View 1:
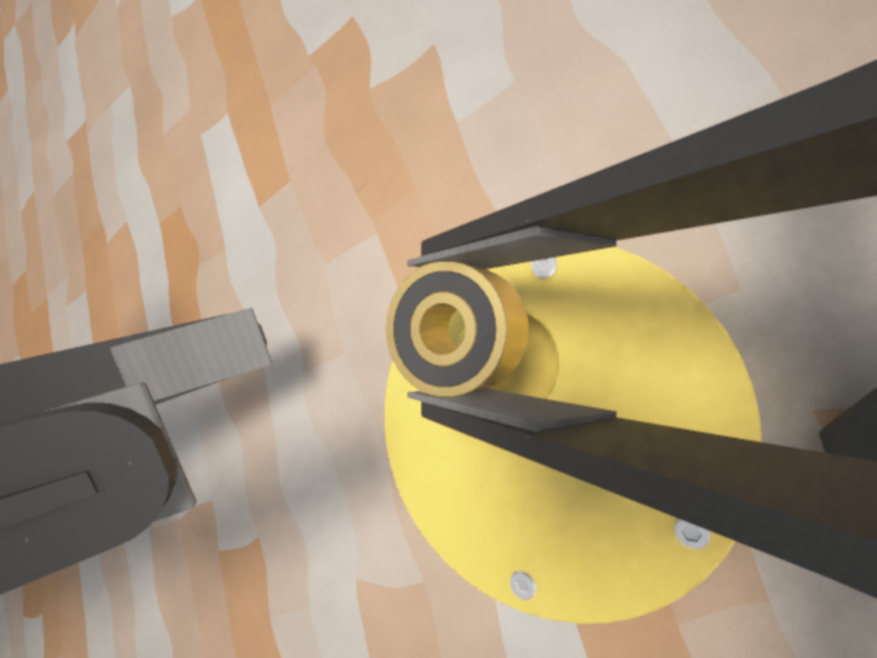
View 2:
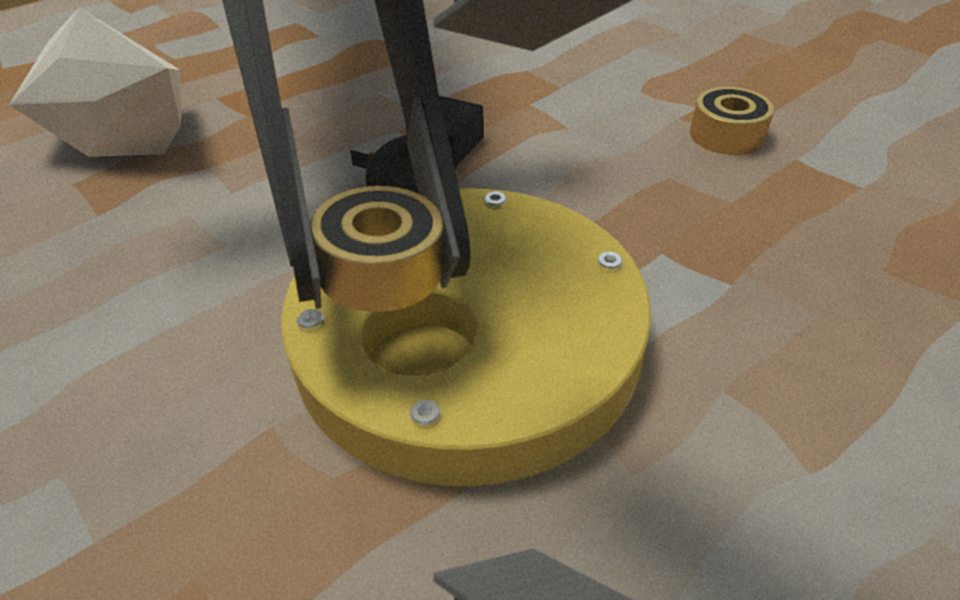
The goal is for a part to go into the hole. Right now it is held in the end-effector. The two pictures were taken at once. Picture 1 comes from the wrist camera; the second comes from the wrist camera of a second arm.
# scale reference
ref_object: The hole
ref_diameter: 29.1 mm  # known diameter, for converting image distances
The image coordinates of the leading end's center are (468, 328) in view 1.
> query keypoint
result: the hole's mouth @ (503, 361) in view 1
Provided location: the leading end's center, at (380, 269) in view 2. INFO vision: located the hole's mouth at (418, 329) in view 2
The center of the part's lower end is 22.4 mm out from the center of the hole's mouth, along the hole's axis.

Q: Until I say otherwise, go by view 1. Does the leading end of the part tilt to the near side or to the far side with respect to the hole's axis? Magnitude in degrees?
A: 1° to the far side
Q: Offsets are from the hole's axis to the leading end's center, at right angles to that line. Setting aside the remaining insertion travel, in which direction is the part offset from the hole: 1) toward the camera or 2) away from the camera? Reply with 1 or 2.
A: 2
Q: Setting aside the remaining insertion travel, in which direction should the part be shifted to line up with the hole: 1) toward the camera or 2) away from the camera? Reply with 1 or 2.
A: 1
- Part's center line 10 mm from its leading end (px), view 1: (449, 328)
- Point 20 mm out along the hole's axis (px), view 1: (472, 360)
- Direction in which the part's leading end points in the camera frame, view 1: [0.48, 0.00, 0.88]
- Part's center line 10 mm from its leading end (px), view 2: (378, 234)
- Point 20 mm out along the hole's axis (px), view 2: (411, 270)
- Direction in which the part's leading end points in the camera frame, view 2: [-0.05, 0.74, 0.67]
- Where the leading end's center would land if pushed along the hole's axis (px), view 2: (390, 336)
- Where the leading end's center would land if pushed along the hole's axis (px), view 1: (504, 335)
